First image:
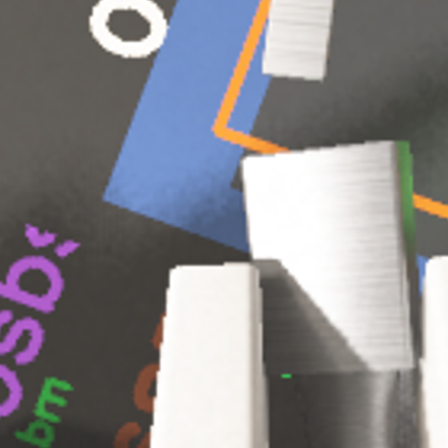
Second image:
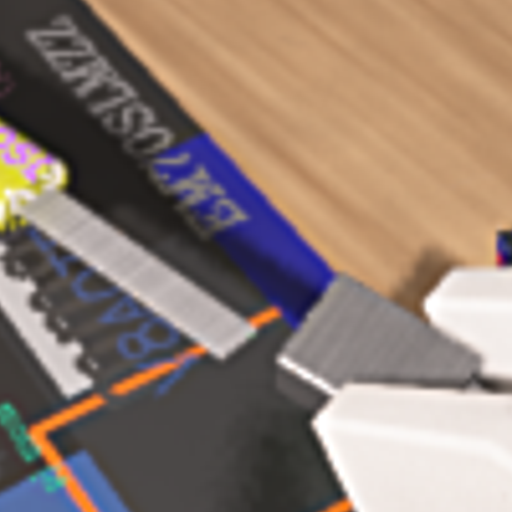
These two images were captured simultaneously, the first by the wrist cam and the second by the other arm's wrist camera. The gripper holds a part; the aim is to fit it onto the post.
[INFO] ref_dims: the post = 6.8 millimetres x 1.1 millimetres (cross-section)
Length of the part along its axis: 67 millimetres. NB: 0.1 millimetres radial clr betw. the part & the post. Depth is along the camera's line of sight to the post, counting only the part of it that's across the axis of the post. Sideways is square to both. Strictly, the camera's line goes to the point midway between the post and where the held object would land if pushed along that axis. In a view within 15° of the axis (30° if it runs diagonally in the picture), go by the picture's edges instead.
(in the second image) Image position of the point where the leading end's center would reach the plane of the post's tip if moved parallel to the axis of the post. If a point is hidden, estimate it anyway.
(262, 298)

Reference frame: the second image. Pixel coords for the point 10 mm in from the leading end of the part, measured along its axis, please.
(372, 369)

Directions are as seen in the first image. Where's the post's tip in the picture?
(293, 77)

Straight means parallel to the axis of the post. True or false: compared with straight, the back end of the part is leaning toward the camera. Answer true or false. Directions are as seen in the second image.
false

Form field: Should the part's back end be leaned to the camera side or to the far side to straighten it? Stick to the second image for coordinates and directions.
The back end should be leaned 18° to the camera side.

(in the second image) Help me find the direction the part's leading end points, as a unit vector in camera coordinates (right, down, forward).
[-0.84, -0.48, 0.26]

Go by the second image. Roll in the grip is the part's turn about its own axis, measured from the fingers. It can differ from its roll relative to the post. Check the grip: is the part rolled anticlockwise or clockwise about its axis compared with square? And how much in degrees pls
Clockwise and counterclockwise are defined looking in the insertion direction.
15 degrees anticlockwise

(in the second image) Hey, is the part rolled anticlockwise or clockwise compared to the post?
anticlockwise

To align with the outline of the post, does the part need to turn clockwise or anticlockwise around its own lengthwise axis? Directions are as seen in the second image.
clockwise

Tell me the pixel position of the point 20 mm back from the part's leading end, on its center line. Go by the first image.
(343, 344)

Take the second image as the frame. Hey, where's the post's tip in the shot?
(240, 344)

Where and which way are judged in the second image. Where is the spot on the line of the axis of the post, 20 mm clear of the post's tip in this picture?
(347, 421)

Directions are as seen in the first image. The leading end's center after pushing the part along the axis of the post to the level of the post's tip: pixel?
(337, 64)

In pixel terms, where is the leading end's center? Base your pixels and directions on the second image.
(308, 329)

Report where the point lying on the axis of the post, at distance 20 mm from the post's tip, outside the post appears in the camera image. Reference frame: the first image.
(269, 263)

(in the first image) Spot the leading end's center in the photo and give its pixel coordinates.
(326, 148)

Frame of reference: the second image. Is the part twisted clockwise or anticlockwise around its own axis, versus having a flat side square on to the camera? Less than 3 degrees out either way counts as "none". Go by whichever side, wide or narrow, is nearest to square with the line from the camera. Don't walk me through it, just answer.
clockwise

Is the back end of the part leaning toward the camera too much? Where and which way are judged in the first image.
No

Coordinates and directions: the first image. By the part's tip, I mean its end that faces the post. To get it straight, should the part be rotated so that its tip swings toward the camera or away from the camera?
Away from the camera
